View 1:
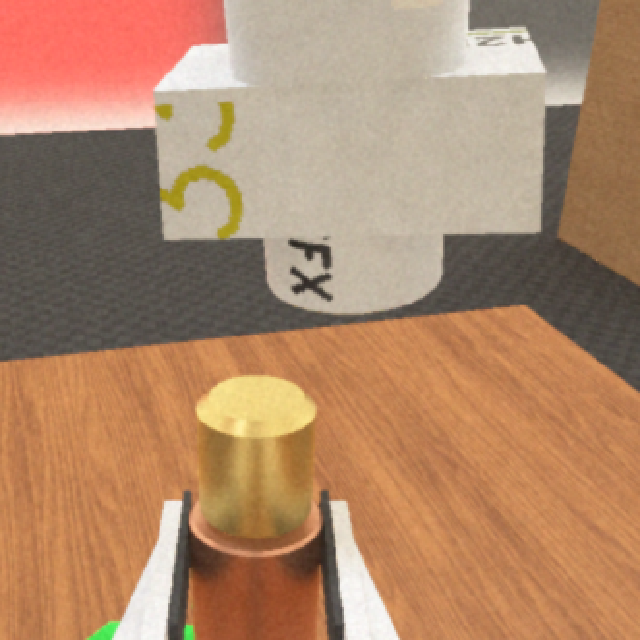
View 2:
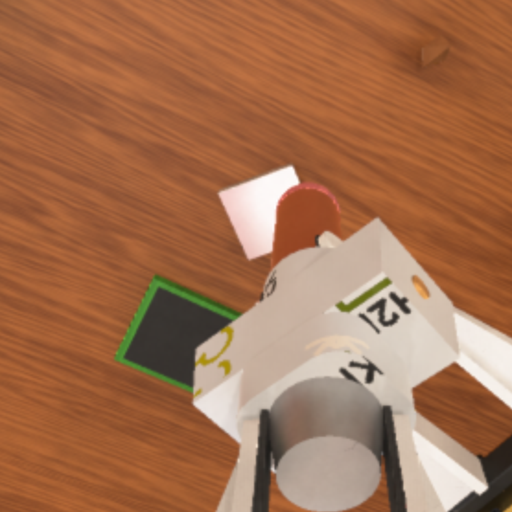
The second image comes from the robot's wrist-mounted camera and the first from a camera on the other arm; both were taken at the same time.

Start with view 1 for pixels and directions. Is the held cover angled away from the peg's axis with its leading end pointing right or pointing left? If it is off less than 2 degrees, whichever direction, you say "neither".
right
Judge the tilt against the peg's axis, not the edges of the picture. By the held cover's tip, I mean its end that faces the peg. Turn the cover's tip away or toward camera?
toward
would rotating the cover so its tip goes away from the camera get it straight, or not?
no
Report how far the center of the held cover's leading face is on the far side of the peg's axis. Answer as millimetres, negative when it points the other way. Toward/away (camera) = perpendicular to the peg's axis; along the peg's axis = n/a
+10.6
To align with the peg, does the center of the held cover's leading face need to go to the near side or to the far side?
near side
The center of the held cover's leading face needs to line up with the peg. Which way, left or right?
left
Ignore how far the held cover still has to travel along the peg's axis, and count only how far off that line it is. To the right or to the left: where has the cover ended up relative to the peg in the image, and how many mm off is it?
To the right, 15.4 mm
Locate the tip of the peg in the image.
[256, 396]
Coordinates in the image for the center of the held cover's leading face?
[353, 274]
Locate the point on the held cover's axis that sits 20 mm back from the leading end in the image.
[350, 155]
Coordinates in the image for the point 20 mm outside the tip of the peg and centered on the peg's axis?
[257, 282]
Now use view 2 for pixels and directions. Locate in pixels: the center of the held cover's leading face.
[321, 297]
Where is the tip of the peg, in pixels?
[307, 330]
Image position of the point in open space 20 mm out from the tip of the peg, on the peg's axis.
[307, 365]
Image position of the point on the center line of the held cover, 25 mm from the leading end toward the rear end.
[323, 356]
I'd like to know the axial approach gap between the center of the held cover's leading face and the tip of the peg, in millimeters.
17.9
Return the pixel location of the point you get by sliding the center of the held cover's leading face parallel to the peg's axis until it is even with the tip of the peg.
[320, 269]
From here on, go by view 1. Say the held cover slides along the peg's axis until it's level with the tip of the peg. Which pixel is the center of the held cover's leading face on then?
[347, 372]
